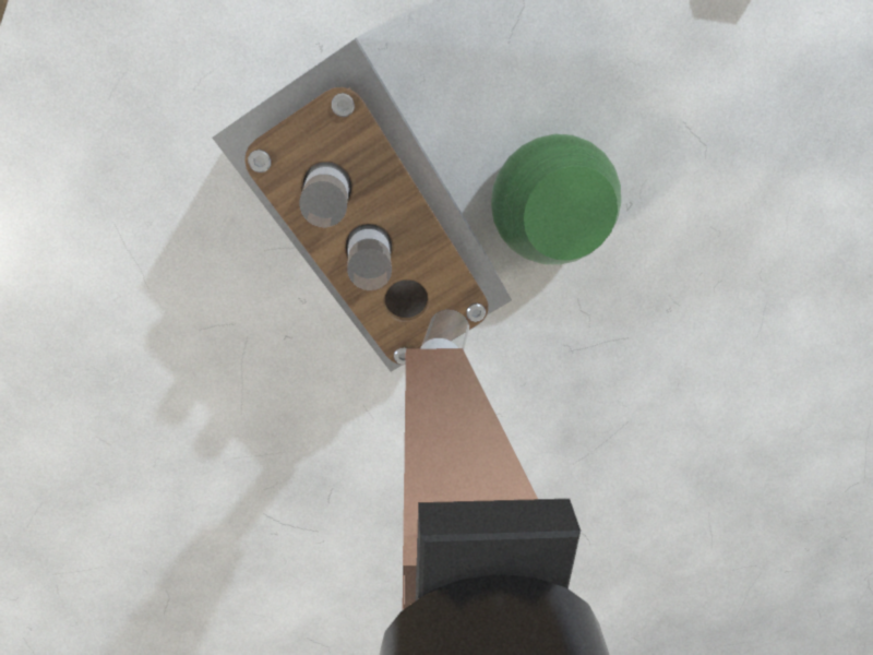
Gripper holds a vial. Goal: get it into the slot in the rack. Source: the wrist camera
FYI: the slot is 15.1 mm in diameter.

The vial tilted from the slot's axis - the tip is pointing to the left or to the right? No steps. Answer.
right
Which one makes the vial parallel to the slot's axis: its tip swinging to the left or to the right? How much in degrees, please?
left, 16°
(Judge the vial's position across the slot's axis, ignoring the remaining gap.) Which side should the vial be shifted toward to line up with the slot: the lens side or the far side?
the lens side
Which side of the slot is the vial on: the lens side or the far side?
the far side
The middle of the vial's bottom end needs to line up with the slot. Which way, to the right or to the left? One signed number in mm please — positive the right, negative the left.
-12.1
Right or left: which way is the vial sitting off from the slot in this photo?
right
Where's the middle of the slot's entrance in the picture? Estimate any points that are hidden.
(406,301)
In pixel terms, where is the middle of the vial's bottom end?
(449,325)
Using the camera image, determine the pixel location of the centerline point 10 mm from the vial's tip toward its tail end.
(445,341)
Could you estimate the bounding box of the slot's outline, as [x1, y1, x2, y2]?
[384, 280, 428, 321]
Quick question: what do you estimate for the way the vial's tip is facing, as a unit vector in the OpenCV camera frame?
[0.17, -0.49, 0.86]
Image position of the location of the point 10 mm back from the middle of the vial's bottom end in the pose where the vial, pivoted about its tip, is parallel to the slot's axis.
(454,339)
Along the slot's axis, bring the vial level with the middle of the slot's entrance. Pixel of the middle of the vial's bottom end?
(445,310)
